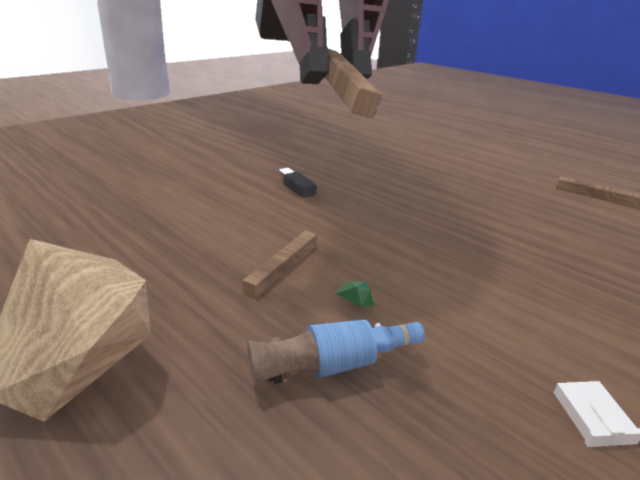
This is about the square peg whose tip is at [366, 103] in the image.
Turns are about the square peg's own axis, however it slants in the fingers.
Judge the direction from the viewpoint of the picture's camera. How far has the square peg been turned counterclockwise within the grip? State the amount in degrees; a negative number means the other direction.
-10
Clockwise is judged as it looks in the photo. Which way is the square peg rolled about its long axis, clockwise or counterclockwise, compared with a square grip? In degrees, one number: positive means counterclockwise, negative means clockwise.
-10
